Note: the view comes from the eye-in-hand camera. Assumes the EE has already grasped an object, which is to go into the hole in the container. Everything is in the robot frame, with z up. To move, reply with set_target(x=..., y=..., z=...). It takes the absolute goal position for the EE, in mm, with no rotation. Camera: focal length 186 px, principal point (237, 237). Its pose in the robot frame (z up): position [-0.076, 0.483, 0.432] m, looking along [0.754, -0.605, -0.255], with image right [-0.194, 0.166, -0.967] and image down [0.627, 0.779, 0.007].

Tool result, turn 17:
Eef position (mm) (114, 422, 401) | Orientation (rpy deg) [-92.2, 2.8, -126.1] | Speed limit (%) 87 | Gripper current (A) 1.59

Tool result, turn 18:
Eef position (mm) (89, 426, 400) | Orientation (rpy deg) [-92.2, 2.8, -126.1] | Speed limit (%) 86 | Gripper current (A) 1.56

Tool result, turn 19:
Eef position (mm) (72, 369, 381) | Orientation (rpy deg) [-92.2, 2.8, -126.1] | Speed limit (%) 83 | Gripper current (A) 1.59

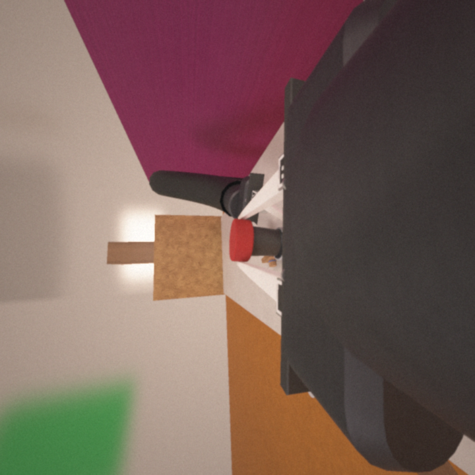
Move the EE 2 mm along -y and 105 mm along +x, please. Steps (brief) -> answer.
Now at (72, 369, 381)
Move by (105, -2, 0)
x: 72 + 105 = 177
y: 369 - 2 = 367
z: 381 + 0 = 381
Answer: set_target(x=177, y=367, z=381)
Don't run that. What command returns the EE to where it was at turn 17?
set_target(x=114, y=422, z=401)
